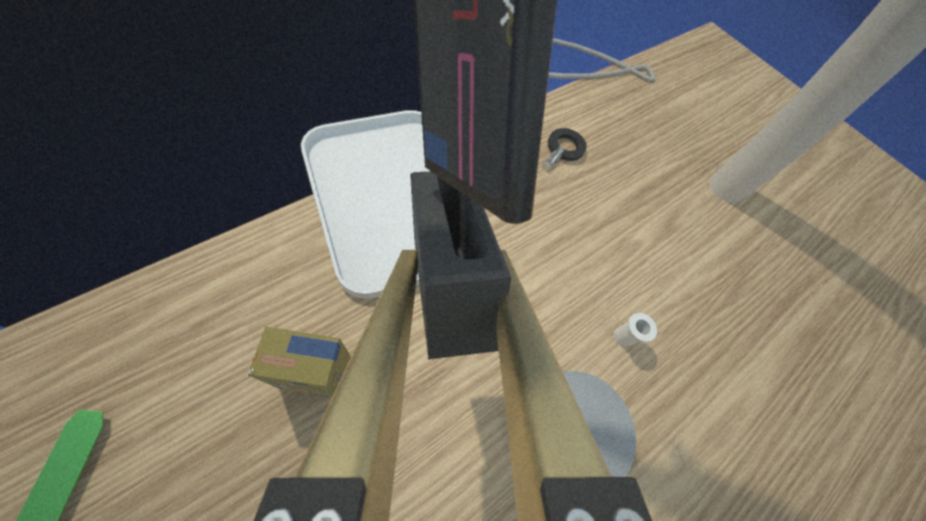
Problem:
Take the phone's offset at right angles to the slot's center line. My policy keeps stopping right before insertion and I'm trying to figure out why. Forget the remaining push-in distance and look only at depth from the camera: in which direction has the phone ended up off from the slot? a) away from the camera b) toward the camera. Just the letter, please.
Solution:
b
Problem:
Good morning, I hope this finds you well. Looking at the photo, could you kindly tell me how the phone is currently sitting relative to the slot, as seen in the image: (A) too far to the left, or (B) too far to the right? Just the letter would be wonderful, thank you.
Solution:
B
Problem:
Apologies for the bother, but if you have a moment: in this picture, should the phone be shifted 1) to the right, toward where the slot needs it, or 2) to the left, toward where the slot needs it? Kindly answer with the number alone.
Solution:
2
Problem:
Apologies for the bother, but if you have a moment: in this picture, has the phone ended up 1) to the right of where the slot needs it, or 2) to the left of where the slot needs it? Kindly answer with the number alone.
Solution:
1
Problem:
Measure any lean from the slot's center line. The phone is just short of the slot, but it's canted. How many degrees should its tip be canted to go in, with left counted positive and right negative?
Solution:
+2.4°
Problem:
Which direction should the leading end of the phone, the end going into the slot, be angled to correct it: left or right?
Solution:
left
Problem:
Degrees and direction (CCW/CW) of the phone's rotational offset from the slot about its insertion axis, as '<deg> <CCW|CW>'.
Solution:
21.2 CCW
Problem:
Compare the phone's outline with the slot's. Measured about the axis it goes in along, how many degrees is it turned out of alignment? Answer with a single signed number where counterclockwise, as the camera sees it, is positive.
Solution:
+21.2 degrees
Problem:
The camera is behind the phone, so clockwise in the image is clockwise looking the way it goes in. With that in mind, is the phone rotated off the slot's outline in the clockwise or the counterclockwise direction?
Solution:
It's rotated off in the counterclockwise direction.
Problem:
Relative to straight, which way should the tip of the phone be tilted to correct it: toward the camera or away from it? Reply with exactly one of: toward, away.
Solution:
away
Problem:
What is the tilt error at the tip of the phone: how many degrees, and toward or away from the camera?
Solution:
6.3° toward the camera
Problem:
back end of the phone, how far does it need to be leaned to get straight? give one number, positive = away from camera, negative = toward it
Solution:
-6.3°
